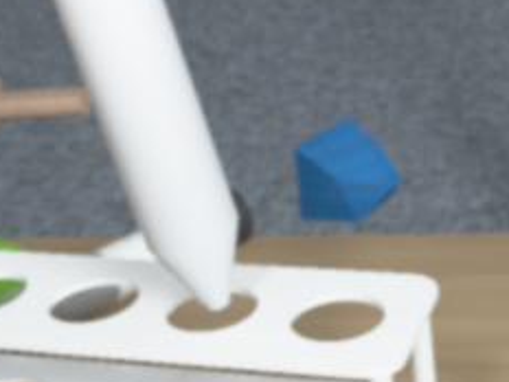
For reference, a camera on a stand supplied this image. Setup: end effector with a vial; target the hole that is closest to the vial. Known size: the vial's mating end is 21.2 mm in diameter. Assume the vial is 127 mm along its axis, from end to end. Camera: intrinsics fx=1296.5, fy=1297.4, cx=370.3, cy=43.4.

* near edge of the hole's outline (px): (215, 331)
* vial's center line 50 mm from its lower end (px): (147, 106)
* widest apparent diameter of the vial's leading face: 24 px
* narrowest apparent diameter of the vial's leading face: 11 px
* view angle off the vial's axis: 63.0 deg
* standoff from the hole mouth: 0.3 cm
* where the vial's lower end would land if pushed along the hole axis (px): (219, 314)
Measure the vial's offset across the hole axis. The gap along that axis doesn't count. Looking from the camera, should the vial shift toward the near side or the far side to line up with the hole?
Far side
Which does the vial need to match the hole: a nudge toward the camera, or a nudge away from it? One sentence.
It needs a nudge away from the camera.
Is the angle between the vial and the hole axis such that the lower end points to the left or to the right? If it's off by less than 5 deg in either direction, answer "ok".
right
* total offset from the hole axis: 0.4 cm
